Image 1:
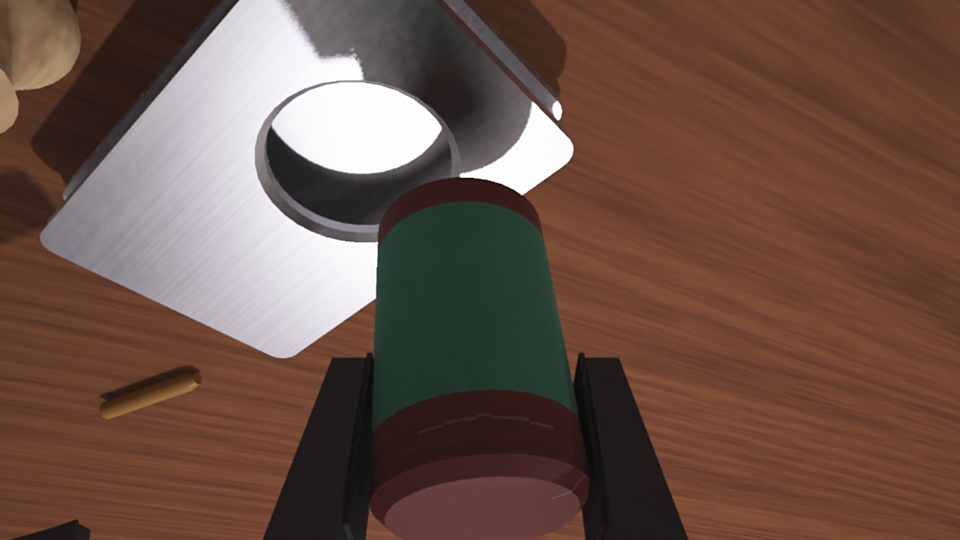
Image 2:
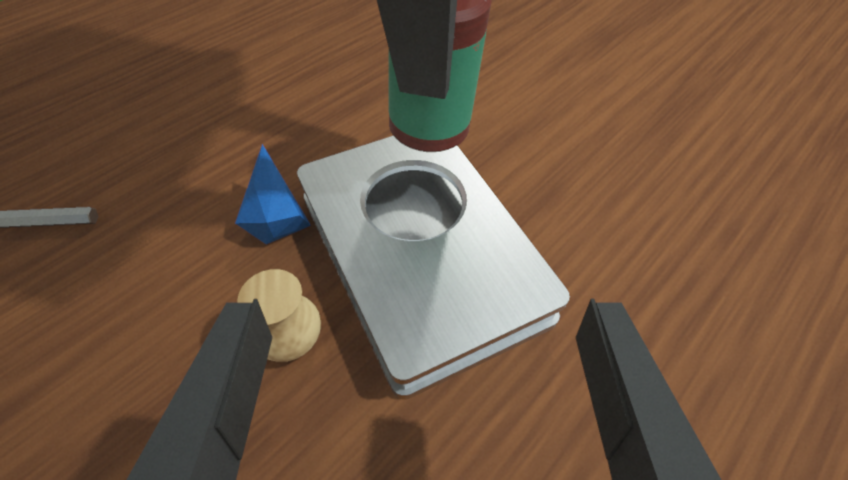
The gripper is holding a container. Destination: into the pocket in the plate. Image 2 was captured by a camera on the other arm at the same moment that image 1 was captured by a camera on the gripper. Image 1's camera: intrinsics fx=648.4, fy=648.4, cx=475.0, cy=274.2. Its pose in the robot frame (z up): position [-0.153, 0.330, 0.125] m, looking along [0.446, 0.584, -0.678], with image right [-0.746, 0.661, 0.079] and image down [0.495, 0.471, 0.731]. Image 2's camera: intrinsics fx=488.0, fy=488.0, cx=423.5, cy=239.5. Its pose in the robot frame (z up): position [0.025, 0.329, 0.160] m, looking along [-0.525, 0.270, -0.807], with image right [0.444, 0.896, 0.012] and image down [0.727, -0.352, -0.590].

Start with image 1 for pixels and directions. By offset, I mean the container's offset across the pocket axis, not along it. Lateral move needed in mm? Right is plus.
-19.1 mm
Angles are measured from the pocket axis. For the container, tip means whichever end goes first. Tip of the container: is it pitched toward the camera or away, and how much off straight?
Toward, 2.9°
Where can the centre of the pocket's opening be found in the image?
(359, 170)
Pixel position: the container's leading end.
(459, 231)
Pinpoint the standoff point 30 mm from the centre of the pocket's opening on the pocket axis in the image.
(352, 278)
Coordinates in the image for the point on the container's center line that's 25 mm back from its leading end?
(468, 342)
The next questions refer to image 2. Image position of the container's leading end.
(428, 127)
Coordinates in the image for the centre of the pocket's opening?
(413, 197)
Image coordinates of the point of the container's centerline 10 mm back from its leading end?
(430, 106)
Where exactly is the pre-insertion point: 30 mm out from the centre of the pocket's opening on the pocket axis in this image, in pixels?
(413, 138)
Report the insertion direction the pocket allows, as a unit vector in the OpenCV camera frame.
[-0.01, 0.59, 0.81]
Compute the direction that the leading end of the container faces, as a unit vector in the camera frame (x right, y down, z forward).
[-0.06, 0.58, 0.82]
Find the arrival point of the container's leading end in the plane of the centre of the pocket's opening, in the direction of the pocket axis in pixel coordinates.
(427, 163)
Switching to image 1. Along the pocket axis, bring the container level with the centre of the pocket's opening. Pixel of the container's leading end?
(453, 168)
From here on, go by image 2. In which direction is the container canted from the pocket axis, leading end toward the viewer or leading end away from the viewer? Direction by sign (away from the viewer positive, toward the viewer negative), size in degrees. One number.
1.0
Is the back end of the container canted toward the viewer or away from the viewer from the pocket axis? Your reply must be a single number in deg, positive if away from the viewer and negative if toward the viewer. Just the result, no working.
-1.0
